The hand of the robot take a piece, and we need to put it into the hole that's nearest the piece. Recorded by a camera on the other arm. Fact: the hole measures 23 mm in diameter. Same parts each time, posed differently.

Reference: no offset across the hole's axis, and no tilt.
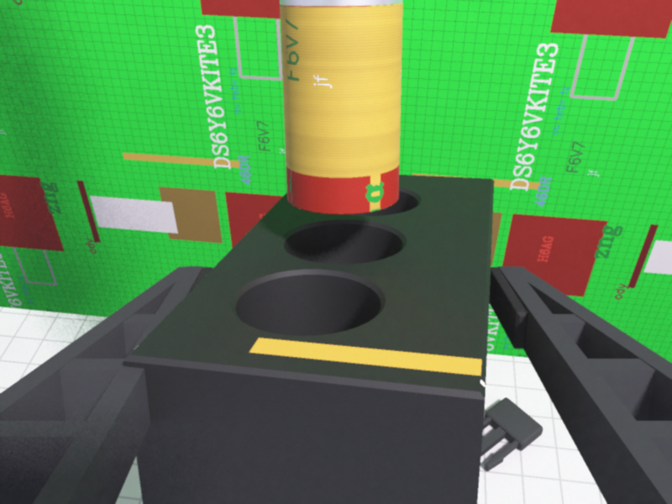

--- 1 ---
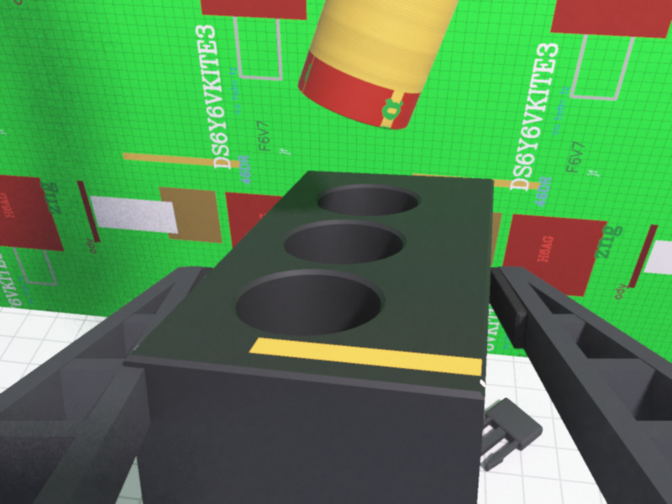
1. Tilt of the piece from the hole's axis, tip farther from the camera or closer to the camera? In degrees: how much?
4 degrees farther
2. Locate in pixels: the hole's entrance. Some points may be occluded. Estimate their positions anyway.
[343, 240]
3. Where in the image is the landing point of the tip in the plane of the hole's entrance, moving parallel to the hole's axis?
[352, 240]
